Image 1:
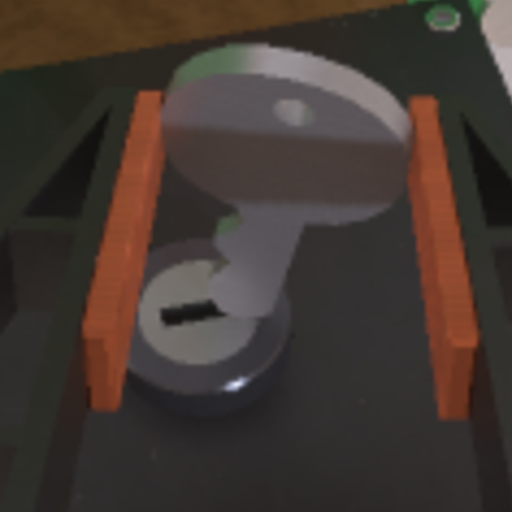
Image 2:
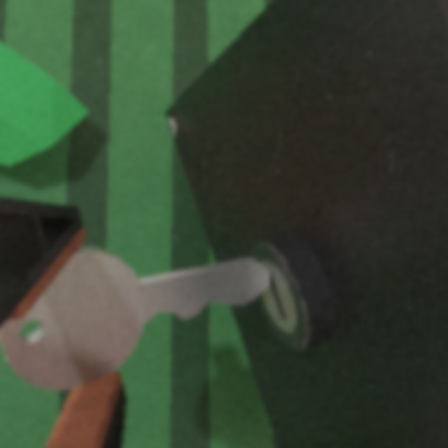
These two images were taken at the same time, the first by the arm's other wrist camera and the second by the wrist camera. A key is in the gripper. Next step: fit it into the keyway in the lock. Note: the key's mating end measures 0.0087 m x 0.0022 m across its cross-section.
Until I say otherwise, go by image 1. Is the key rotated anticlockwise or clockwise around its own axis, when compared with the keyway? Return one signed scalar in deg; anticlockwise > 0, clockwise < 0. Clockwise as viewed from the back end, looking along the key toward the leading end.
-25

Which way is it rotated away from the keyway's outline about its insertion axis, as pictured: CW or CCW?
CW

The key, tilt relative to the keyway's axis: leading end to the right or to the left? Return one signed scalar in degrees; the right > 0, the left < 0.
-9

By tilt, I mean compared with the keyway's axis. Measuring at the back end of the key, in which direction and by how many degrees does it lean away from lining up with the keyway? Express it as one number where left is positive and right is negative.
-9°

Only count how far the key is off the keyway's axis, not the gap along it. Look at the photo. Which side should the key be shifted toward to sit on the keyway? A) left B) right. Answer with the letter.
A

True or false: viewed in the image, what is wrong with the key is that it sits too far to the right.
True

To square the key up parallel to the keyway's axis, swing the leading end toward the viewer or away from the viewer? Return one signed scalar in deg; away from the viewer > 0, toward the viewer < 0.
-6

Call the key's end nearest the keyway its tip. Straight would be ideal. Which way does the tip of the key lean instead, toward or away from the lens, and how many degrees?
Away from the lens, 6°
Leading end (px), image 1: (234, 307)
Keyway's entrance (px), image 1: (198, 311)
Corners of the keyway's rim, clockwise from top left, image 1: (159, 308), (234, 295), (238, 314), (163, 328)
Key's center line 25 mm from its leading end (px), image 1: (264, 208)
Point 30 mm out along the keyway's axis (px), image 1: (181, 167)
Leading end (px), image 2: (267, 277)
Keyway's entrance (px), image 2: (276, 296)
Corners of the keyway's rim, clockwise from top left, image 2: (266, 274), (271, 273), (287, 319), (281, 319)
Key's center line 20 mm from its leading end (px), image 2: (173, 297)
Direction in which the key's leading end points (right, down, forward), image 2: [0.88, -0.11, 0.46]
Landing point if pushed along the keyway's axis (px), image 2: (271, 275)
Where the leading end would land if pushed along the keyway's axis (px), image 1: (234, 311)
